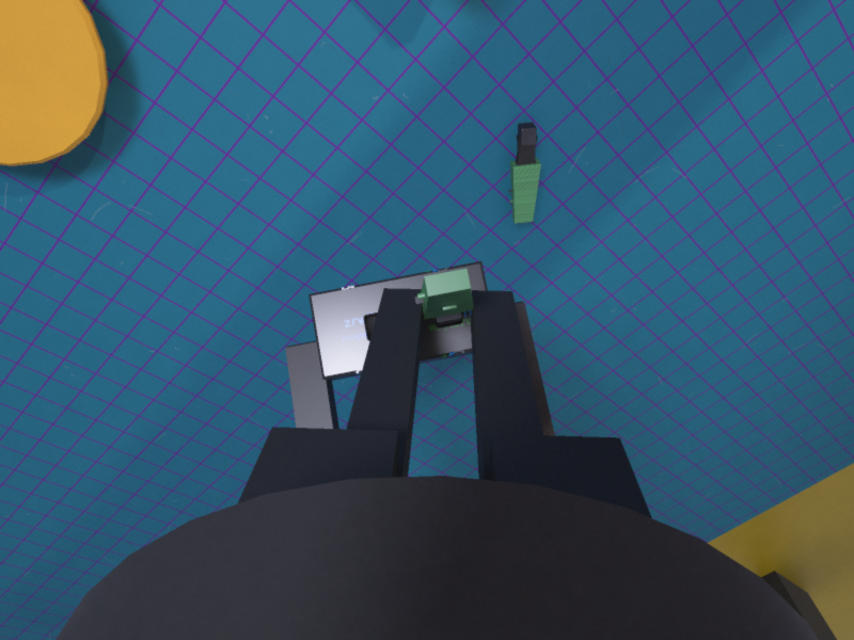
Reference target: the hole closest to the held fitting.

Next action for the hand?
It's lined up and straight, so guide it straight in.

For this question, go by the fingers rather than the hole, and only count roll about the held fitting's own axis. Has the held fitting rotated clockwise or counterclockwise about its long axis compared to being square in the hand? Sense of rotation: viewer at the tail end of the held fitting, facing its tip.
Counterclockwise

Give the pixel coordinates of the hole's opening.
[447, 312]

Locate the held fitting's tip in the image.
[446, 311]

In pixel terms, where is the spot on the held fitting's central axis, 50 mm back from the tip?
[447, 282]

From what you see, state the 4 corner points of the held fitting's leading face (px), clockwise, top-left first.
[432, 301], [456, 297], [461, 320], [437, 325]

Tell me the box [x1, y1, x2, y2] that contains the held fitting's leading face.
[432, 297, 461, 325]

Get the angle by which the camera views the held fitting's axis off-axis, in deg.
7°

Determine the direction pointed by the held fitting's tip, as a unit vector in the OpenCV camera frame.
[0.03, 0.11, 0.99]

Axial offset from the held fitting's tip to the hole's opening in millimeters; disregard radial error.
Can't tell exactly when looking along the axis: probably 0 to 14 mm. A side view would help.

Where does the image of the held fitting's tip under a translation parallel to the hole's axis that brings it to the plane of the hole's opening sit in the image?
[446, 312]

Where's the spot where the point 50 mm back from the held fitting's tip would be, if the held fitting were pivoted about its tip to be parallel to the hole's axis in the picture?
[447, 281]
